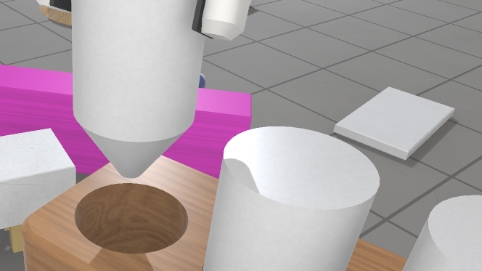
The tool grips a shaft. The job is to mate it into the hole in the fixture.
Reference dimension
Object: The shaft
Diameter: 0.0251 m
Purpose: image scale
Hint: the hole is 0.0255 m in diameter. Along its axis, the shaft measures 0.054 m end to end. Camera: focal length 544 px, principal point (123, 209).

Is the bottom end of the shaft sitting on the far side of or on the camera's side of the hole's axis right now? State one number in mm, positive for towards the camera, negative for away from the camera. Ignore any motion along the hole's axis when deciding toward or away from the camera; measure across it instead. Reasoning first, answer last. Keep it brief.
Leading end at (130, 171), hole at (131, 215)
Gap along the axis ≈ 7.8 mm
Pushed straight in, it lands at (128, 199)
Its miss has a component of 15.4 px away from the camera
Scale that way ≈ 2.65 px/mm
Offset = 15.4 / 2.65 = 5.8 mm
Answer: -5.8
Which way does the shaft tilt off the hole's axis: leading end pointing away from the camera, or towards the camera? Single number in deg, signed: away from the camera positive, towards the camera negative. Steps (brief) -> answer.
Leading end at (130, 171)
30 mm back along its center line: (138, 40)
If it were straight, that would be at (138, 40)
The difference has a component of 0.0 px away from the camera
At about 1.89 px/mm, that's 0.0 / 1.89 = 0.0 mm
Its rear end leans asin(0.0 / 30) = 0° that way
Answer: 0
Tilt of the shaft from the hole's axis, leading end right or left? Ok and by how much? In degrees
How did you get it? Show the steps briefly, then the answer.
Leading end at (130, 171)
30 mm back along its center line: (138, 40)
If it were straight, that would be at (138, 40)
The difference has a component of 0.0 px left
At about 5.25 px/mm, that's 0.0 / 5.25 = 0.0 mm
Its rear end leans asin(0.0 / 30) = 0° that way
Answer: 0°
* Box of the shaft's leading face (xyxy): [119, 165, 141, 178]
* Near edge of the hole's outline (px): (129, 253)
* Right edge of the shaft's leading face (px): (141, 172)
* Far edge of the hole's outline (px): (133, 183)
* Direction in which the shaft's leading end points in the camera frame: [-0.04, 0.79, 0.61]
